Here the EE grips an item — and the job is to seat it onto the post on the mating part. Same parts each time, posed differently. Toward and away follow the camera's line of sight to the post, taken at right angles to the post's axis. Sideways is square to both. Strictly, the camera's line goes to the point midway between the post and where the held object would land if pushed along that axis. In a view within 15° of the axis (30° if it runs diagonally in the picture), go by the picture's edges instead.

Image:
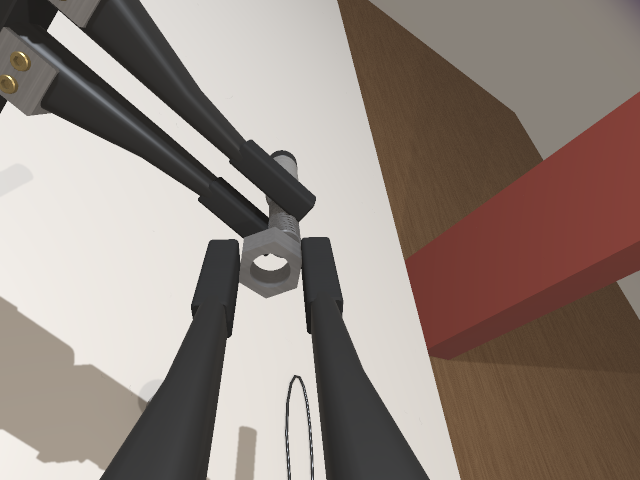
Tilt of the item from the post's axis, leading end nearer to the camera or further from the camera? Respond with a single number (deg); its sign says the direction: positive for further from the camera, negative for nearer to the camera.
0

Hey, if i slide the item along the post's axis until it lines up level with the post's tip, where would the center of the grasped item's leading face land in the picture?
(270, 246)

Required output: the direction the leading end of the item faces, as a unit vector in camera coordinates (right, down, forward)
[-0.09, -0.49, 0.87]

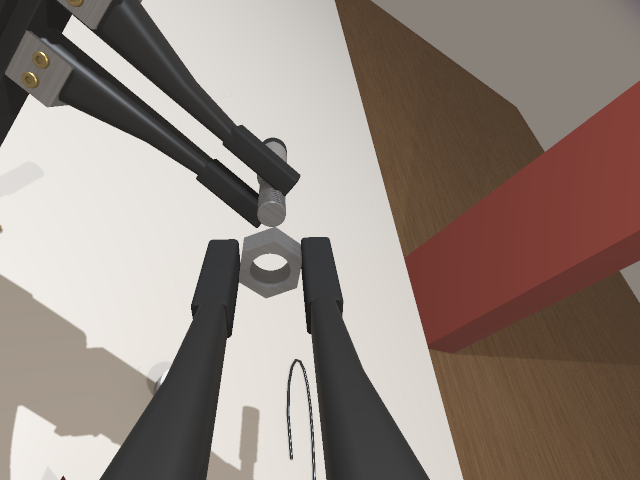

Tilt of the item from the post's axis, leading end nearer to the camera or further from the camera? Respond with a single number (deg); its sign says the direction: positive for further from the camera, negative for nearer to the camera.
0

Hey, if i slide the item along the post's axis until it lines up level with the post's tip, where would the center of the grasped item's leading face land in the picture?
(271, 214)

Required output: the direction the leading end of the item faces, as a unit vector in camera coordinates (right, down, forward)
[-0.09, -0.49, 0.87]

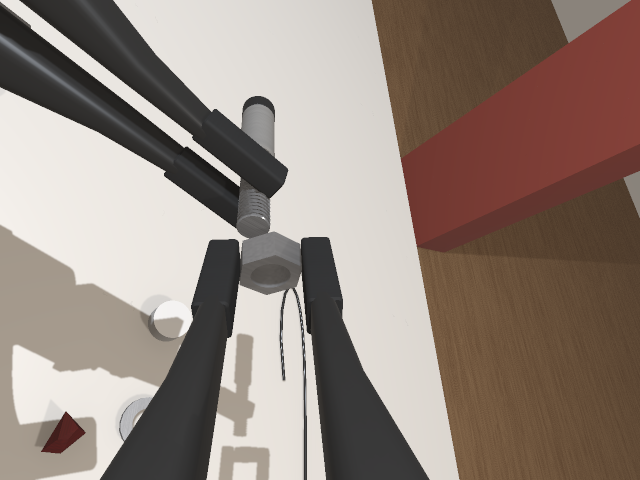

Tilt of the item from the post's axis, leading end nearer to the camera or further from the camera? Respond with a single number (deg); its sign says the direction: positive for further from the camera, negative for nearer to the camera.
-5

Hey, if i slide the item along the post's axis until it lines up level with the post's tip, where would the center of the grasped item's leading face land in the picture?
(269, 234)

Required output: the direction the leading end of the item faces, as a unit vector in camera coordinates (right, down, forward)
[-0.11, -0.76, 0.64]

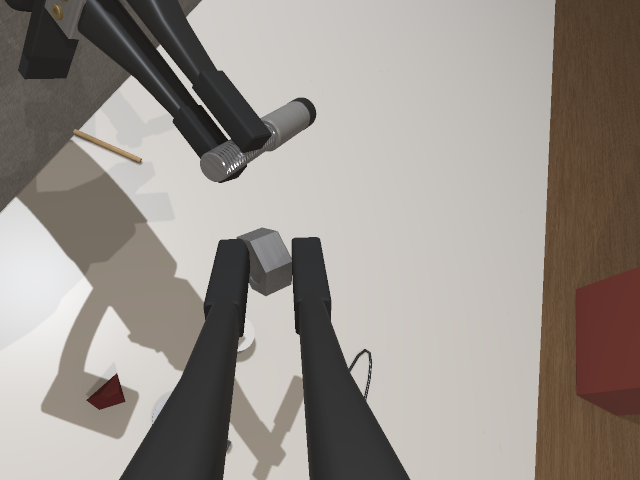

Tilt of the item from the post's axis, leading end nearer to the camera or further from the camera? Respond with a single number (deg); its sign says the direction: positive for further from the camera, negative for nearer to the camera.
-27

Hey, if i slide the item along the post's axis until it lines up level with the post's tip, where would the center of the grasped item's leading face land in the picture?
(298, 231)

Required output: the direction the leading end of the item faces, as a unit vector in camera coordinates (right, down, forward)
[0.81, -0.34, 0.48]

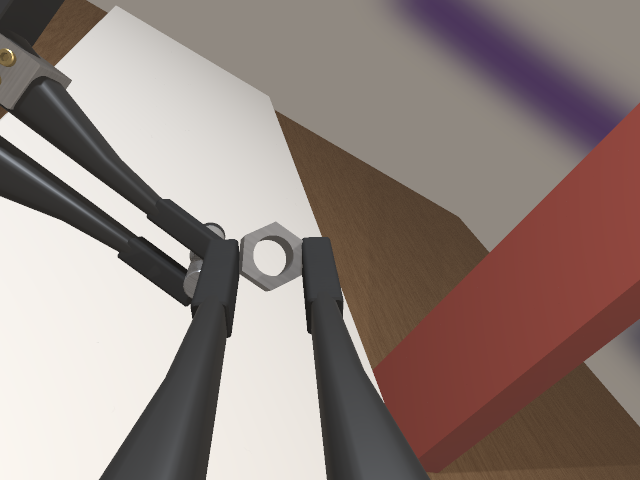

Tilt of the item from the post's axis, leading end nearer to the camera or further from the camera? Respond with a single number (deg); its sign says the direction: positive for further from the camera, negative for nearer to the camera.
+22

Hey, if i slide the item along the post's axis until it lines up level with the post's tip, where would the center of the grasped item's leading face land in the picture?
(264, 248)

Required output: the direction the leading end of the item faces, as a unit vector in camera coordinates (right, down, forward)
[-0.31, 0.15, 0.94]

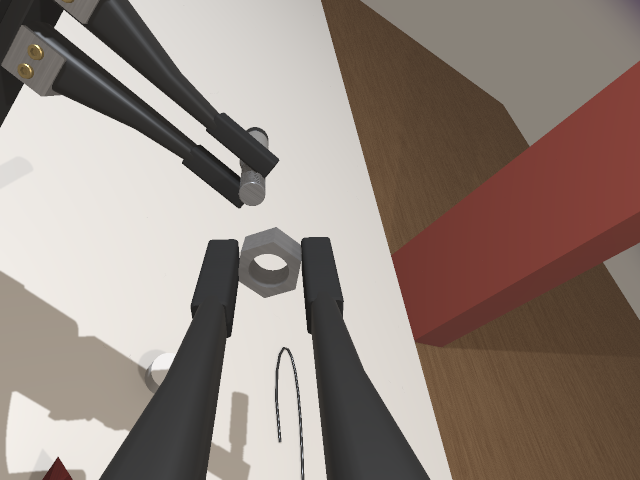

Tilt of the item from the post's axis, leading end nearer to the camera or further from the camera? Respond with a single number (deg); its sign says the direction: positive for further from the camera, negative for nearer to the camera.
-1

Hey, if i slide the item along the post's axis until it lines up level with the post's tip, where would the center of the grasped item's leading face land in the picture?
(270, 195)

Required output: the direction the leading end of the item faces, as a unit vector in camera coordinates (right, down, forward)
[0.00, -0.50, 0.87]

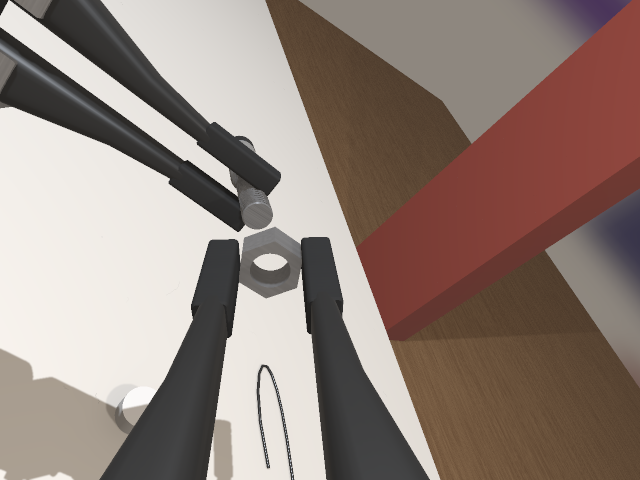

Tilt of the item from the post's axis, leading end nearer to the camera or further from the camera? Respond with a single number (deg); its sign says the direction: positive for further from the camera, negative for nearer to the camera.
+2

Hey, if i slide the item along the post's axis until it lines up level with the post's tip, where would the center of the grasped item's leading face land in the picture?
(262, 226)

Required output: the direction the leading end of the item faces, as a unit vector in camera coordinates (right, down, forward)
[-0.09, -0.49, 0.87]

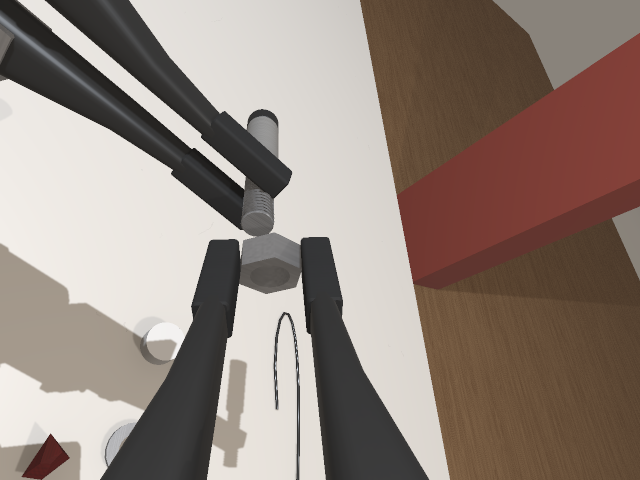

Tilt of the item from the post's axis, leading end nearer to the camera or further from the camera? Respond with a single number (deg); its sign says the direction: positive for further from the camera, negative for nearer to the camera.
-13

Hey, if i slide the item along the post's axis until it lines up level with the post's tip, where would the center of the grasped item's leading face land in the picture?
(270, 232)

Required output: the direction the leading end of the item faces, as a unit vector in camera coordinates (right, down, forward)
[-0.07, -0.79, 0.61]
